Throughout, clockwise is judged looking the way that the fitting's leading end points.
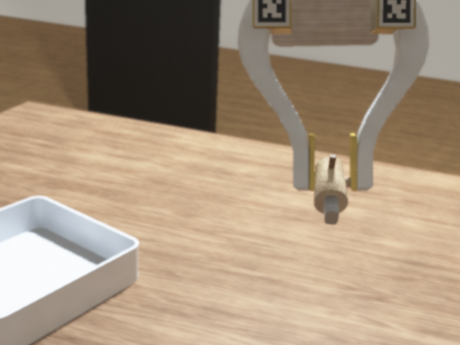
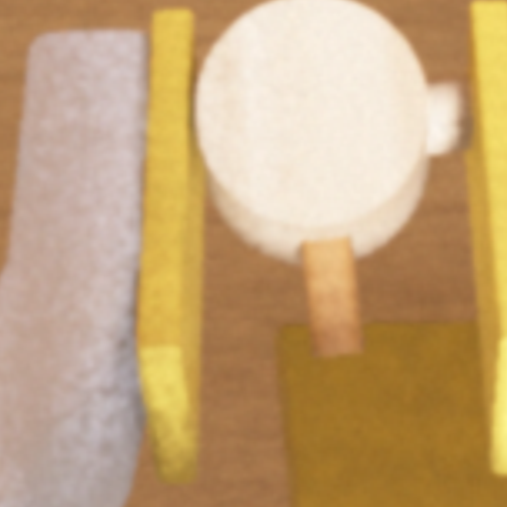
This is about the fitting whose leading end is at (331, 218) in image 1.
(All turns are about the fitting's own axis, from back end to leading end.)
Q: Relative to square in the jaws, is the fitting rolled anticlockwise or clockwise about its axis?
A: Anticlockwise
